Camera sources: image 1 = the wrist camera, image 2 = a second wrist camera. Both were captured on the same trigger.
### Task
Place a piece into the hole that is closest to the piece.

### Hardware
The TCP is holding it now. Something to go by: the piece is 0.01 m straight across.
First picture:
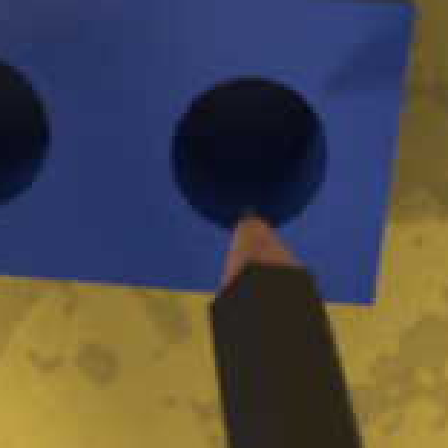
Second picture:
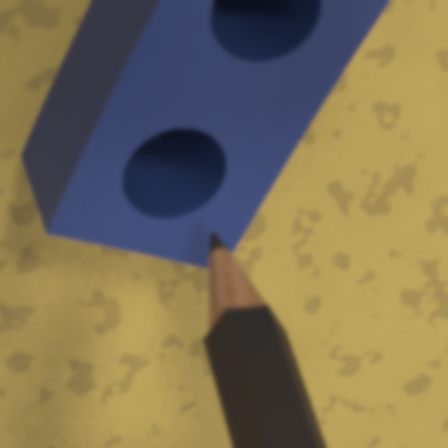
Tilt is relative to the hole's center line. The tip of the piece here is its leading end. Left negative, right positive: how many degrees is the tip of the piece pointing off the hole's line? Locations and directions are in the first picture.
-3°

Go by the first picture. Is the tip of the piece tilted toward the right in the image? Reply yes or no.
no

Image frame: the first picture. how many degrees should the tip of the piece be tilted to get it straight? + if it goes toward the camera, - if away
-6°

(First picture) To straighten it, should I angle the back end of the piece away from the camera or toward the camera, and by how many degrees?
Toward the camera, 6 degrees

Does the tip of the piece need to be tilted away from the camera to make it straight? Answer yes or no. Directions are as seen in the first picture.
yes
